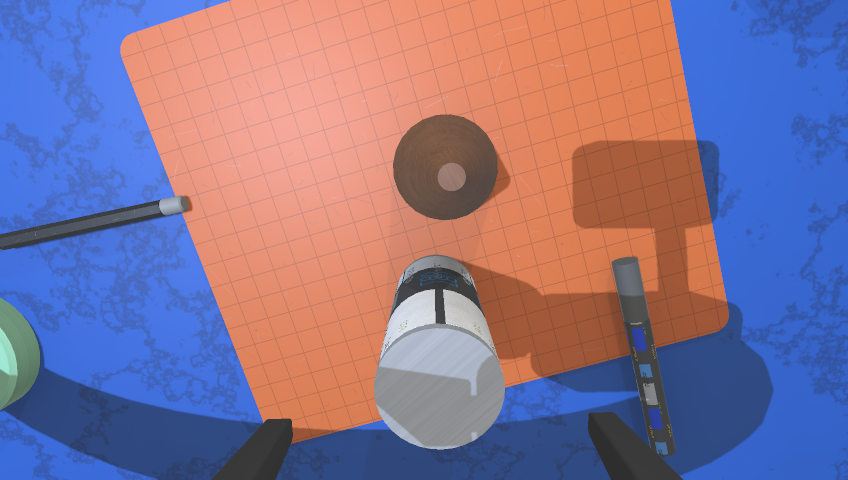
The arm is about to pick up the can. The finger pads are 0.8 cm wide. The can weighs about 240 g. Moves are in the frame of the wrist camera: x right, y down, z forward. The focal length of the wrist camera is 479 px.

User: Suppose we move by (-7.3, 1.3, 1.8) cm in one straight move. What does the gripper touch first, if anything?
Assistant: Nothing

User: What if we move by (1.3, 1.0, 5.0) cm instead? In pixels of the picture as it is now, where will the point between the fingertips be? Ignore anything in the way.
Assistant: (468, 400)

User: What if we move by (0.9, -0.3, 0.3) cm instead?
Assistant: (469, 412)

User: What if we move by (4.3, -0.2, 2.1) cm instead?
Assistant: (562, 394)

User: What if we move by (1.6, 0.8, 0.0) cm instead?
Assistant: (492, 452)
